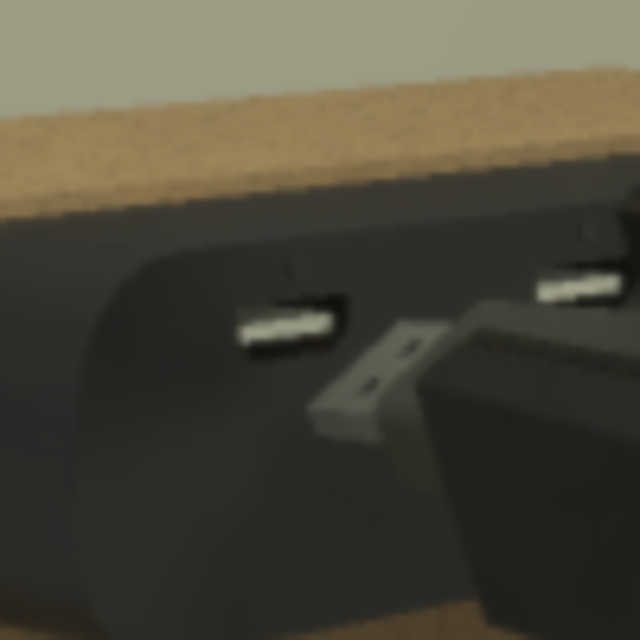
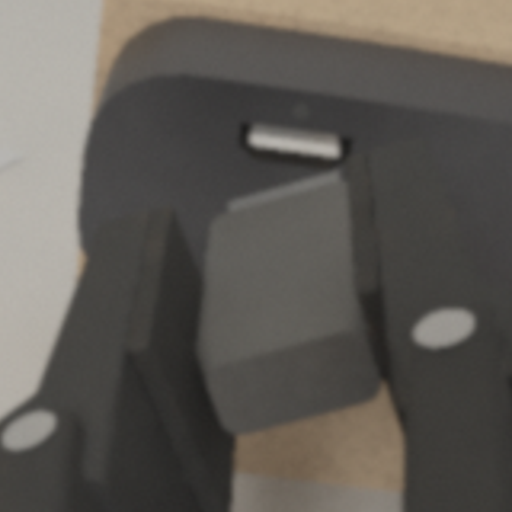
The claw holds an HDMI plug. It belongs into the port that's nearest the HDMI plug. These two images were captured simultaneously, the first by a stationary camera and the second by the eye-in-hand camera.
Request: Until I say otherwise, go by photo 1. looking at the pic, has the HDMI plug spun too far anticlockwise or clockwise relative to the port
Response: anticlockwise

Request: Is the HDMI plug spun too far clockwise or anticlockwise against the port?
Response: anticlockwise

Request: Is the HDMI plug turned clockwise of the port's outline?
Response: No.

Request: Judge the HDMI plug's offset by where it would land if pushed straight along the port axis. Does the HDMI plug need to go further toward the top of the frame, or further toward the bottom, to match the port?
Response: Further toward the top

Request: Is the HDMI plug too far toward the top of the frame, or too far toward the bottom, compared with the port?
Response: Too far toward the bottom

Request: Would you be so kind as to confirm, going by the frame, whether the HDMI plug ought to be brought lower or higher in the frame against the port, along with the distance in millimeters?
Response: Higher, 4 mm
